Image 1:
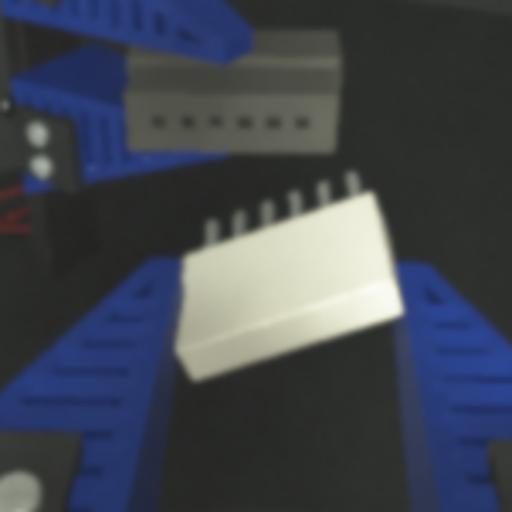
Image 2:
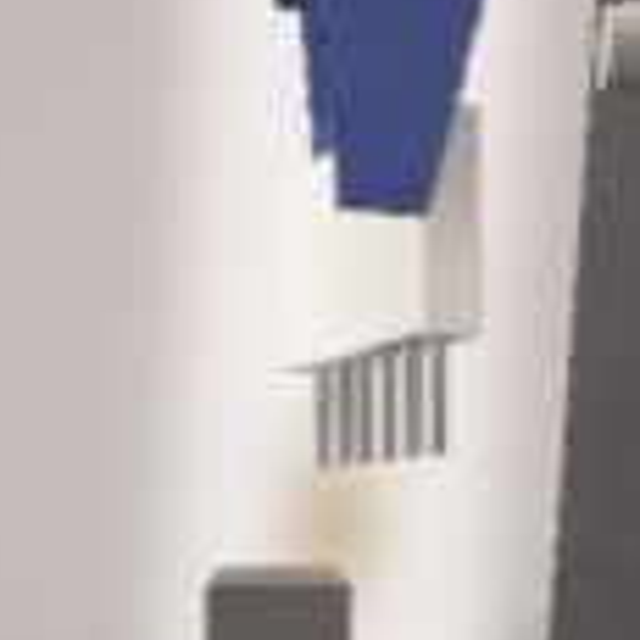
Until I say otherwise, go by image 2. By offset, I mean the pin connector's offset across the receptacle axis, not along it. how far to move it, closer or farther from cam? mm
closer, 9.4 mm
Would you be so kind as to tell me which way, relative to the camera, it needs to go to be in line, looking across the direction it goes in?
Toward the camera
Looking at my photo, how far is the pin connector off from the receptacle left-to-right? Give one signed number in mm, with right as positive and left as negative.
+9.1 mm
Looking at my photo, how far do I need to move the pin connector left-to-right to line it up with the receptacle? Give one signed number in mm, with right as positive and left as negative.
-9.1 mm
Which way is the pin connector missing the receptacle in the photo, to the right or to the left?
It's missing it to the right.
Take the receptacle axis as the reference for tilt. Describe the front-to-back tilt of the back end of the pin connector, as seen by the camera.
Leaning away from the camera
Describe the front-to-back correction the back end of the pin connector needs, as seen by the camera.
Leaning toward the camera
